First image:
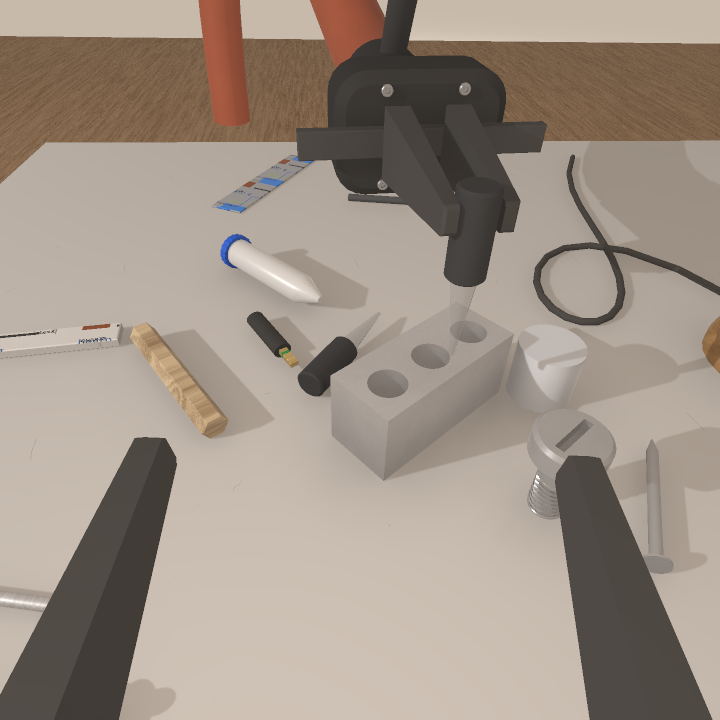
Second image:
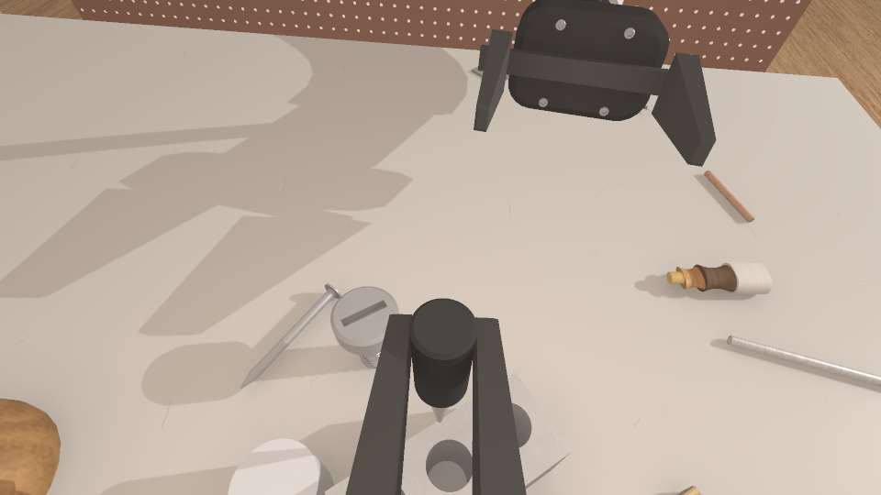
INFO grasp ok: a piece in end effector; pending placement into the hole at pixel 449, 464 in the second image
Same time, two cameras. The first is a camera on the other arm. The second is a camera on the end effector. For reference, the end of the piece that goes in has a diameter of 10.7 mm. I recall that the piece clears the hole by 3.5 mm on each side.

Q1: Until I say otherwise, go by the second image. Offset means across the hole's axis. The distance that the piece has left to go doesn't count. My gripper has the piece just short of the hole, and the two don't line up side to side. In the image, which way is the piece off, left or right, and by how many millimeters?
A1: Left, 3.8 mm
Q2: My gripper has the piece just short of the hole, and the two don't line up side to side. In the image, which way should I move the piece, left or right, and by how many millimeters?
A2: Right, 3.8 mm
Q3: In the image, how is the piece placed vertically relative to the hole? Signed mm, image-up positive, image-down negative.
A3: +12.9 mm
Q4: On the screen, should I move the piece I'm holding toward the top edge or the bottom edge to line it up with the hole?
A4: bottom
